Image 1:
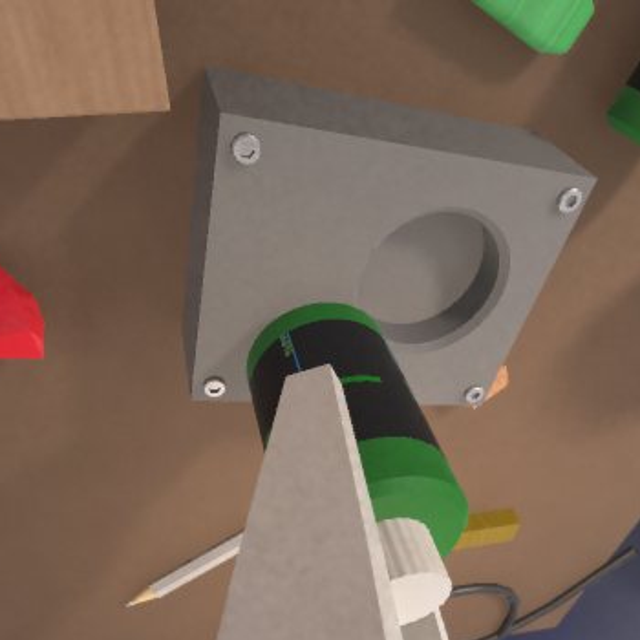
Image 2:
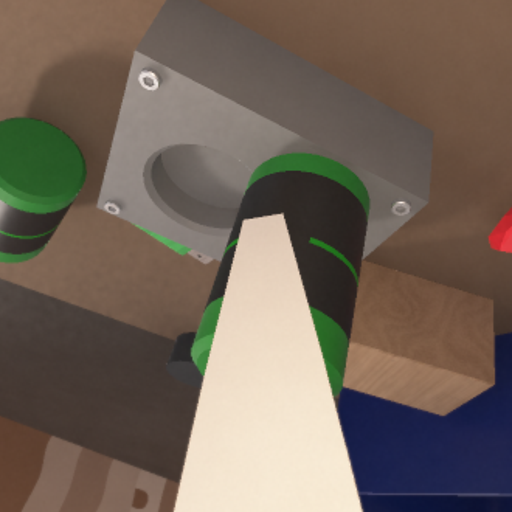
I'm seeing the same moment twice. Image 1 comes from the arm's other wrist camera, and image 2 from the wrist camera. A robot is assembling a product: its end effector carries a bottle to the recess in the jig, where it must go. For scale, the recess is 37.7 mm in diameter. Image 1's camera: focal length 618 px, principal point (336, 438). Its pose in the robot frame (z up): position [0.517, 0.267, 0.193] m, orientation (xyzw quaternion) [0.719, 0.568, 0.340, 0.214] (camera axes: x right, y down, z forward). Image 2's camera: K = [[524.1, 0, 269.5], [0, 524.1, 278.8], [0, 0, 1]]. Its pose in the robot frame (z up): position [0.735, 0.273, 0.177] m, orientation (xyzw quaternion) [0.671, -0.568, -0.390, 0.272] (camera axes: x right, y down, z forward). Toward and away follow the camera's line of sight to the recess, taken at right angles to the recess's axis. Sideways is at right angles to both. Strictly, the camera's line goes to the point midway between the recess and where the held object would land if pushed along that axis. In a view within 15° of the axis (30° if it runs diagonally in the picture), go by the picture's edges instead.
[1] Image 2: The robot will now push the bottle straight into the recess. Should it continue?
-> No. Move the bottle 30.3 mm to the left and 16.8 mm away from the viewer. Then slide it straight in.
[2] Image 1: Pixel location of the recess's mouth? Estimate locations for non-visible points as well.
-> (432, 287)
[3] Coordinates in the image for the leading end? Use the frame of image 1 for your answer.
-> (315, 358)
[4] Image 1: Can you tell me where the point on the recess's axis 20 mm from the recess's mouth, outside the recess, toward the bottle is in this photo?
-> (462, 333)
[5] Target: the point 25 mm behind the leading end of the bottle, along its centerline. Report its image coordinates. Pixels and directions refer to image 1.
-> (339, 424)
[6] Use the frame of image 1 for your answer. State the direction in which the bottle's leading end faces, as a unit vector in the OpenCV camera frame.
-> [-0.25, -0.70, 0.67]
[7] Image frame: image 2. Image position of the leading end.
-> (308, 196)
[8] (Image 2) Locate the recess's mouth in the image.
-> (205, 194)
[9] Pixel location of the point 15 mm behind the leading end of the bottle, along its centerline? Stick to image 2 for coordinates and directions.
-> (299, 234)
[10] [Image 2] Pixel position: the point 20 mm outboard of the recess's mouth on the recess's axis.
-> (186, 242)
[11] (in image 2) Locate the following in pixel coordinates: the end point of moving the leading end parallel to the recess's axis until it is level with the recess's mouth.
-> (310, 190)
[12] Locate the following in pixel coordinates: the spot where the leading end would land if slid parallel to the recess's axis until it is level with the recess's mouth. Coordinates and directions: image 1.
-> (313, 353)
